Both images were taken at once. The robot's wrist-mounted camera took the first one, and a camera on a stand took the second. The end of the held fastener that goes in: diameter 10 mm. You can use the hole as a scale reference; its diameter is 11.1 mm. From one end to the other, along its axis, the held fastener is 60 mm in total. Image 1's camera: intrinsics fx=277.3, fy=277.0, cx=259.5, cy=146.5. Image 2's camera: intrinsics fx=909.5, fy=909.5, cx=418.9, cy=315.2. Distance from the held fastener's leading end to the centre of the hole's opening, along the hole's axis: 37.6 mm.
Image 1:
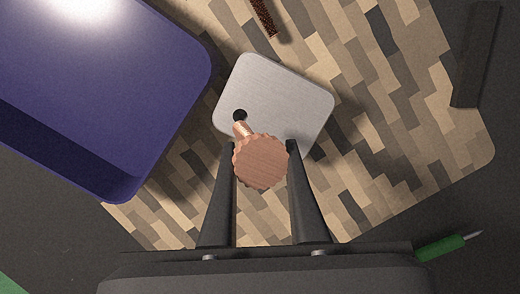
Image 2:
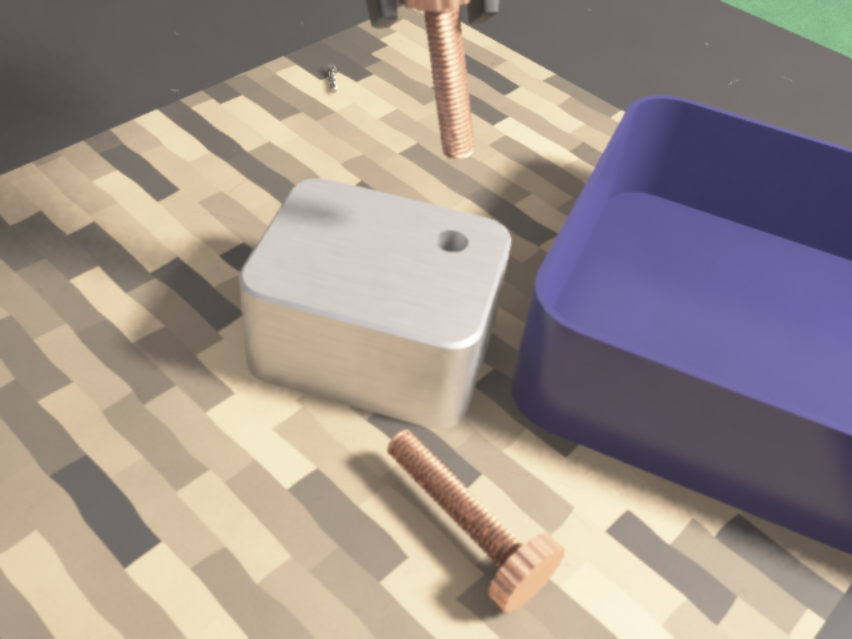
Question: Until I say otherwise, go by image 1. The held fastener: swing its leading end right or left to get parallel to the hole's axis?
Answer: right
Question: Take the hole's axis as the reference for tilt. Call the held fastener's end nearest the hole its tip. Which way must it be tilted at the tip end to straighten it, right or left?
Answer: right
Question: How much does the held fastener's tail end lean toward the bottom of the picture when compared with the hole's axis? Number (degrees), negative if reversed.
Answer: 1
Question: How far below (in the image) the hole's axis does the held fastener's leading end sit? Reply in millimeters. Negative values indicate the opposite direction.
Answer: 0
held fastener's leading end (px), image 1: (240, 127)
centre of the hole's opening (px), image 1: (240, 116)
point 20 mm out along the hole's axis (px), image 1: (238, 122)
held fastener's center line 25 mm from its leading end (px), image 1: (247, 139)
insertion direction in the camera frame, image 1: [-0.01, -0.31, 0.95]
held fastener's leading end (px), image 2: (458, 150)
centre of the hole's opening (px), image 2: (451, 241)
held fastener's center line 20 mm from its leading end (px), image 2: (451, 95)
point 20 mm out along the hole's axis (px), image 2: (458, 194)
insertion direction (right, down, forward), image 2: [-0.08, 0.69, 0.72]
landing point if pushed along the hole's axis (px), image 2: (446, 242)
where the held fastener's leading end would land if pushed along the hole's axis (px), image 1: (242, 115)
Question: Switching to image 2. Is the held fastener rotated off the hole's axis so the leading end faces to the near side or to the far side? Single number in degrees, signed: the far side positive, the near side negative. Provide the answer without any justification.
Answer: 3
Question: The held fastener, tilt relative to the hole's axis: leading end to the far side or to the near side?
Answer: far side
